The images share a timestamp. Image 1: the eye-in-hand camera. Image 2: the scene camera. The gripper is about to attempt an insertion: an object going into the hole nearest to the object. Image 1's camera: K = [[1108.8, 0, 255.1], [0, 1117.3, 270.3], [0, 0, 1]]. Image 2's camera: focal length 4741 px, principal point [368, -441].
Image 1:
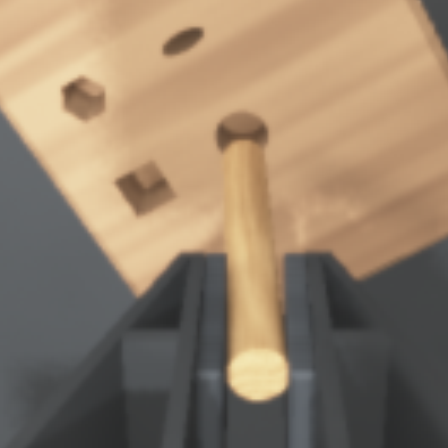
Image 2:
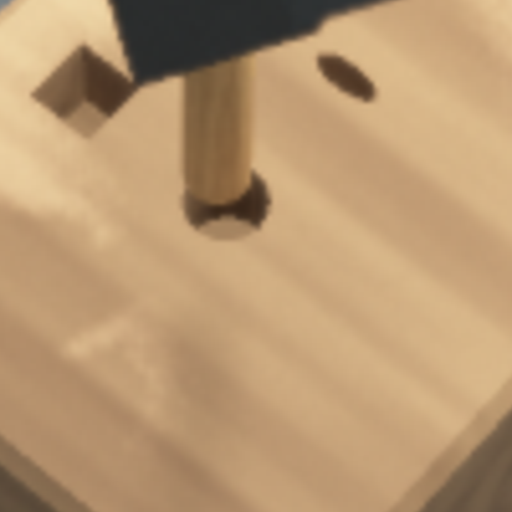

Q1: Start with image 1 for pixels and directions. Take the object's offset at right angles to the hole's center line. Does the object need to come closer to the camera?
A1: Yes.

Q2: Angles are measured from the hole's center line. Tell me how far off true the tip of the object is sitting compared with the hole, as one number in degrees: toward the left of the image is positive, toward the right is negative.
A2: 2.0°
